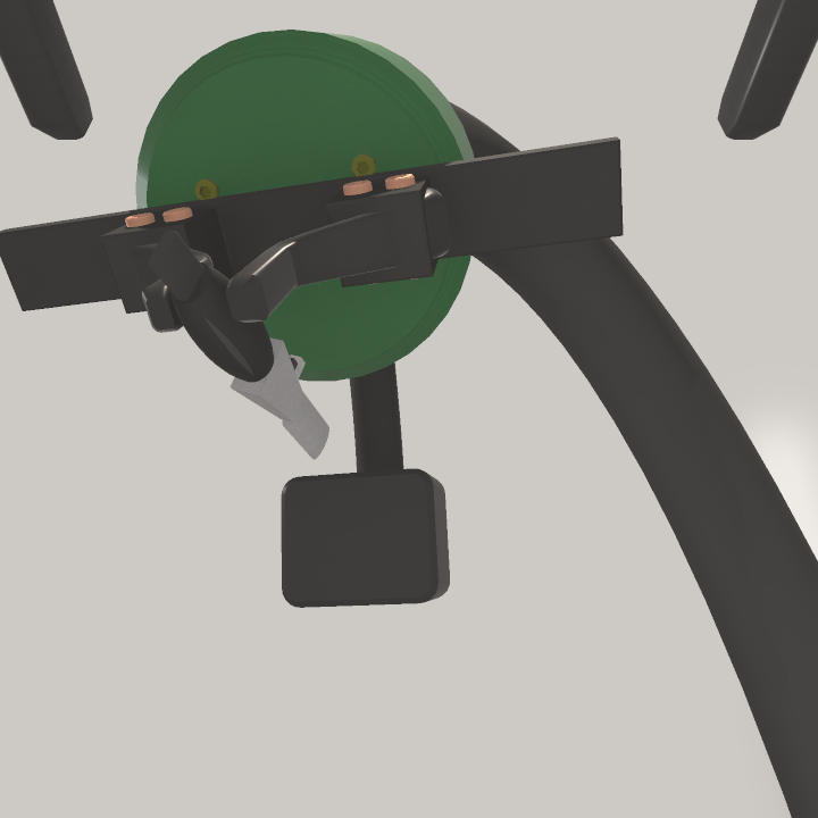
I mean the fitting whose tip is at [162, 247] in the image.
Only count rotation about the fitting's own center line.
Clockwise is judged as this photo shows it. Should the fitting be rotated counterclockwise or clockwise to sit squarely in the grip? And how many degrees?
Counterclockwise, 19 degrees
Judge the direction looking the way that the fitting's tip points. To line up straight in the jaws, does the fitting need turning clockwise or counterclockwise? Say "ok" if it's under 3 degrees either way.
Clockwise
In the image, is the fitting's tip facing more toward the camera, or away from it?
Toward
